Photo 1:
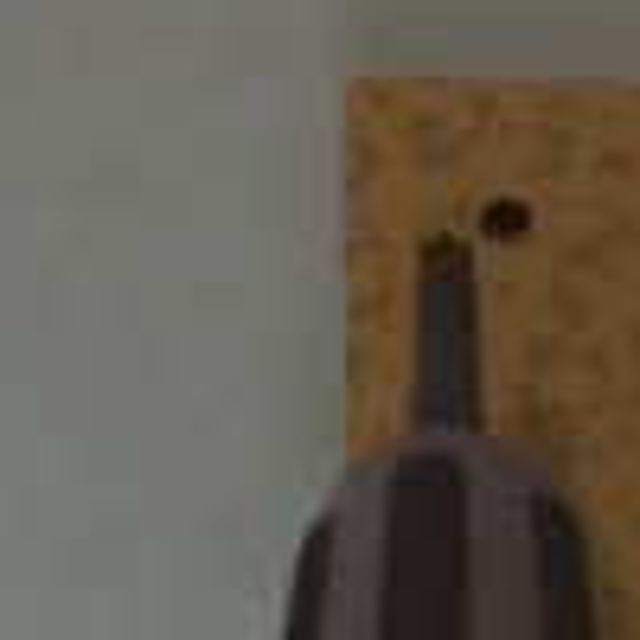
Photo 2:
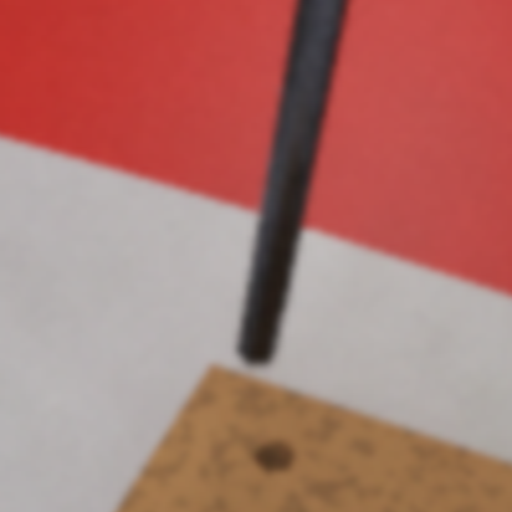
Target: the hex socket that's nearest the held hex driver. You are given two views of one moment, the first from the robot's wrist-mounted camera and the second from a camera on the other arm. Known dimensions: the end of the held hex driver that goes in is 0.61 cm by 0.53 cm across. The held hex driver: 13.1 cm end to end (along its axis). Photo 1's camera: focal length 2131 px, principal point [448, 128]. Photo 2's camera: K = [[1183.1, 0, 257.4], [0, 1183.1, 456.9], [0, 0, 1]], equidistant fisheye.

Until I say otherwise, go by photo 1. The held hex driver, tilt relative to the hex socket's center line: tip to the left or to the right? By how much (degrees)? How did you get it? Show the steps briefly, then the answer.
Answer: Tip at [446, 259]
50 mm back along its center line: [445, 432]
If it were straight, that would be at [371, 459]
The difference has a component of 62.2 px to the right
At about 13.12 px/mm, that's 62.2 / 13.12 = 4.7 mm
Its rear end leans asin(4.7 / 50) = 5° that way, so its tip points to the left
Final answer: 5° left

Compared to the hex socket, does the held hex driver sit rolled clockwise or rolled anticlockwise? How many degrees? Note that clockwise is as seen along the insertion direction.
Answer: Hard to tell from this view: probably between 10° clockwise and 19° anticlockwise. I'd look again from closer, or from another side.

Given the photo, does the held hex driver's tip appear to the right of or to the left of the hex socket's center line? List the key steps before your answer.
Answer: Tip at [446, 259], hex socket at [505, 225]
Gap along the axis ≈ 18.8 mm
Pushed straight in, it lands at [466, 205]
Its miss has a component of 43.5 px to the left
Scale that way ≈ 9.3 px/mm
Offset = 43.5 / 9.3 = 4.7 mm
Final answer: left

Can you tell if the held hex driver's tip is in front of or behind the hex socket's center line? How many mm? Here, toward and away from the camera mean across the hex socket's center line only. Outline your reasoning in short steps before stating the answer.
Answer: Photo 1: tip at [446, 259], hex socket at [505, 225]
Photo 2: tip at [256, 354], hex socket at [275, 456]
Let g be the gap along the axis, d the offset away from photo 1's camera, and s the offset to the right in photo 1
s ≈ -4.7 mm
In photo 1 it looks 4.9 mm out along the axis: 0.3 g + 0.95 d + 0.03 s = 4.9
In photo 2 it looks 14.7 mm out along the axis: 0.63 g - 0.59 d - 0.5 s = 14.7
Solving: g = 19.0 mm, d = -0.7 mm
Final answer: 0.7 mm in front
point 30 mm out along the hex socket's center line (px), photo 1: [477, 318]
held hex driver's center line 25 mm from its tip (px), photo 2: [280, 222]
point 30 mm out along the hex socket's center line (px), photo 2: [278, 316]
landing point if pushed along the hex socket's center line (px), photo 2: [255, 438]
